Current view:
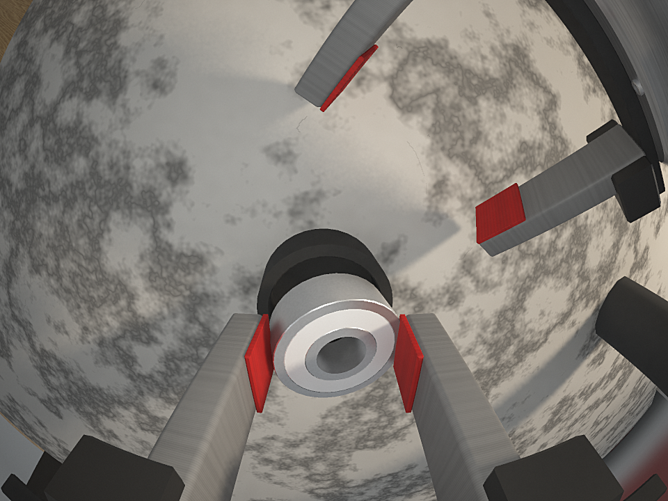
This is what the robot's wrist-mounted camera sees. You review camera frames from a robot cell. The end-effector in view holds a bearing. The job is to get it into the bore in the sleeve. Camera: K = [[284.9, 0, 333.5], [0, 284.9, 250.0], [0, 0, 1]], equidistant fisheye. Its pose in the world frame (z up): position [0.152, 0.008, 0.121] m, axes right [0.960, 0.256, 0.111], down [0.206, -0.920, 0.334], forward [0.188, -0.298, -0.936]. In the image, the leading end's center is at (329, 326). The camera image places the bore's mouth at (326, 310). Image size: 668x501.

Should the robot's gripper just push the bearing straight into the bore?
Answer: No. Tilt the bearing's tail end 7.9° left and 5.5° towards the camera, pivoting on its leading end. Move the bearing 1.3 mm towards the camera. Then push it straight in.
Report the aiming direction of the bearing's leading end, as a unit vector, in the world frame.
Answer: [-0.16, 0.04, -0.99]
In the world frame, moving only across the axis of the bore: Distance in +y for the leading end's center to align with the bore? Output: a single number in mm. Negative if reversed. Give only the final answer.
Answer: 1.1
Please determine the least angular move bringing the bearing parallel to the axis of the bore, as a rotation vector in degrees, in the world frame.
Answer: [-2, -9, 0]
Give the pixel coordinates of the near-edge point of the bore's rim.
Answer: (317, 258)
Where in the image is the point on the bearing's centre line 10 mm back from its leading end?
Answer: (336, 343)
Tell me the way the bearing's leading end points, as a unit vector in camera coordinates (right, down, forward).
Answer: [-0.26, -0.40, 0.88]
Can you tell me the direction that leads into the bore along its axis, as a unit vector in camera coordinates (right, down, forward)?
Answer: [-0.11, -0.33, 0.94]
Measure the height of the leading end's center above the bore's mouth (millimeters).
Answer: 9.8
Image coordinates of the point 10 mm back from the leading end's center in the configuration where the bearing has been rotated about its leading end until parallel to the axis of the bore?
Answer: (332, 342)
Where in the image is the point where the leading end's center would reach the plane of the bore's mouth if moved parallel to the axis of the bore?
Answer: (327, 312)
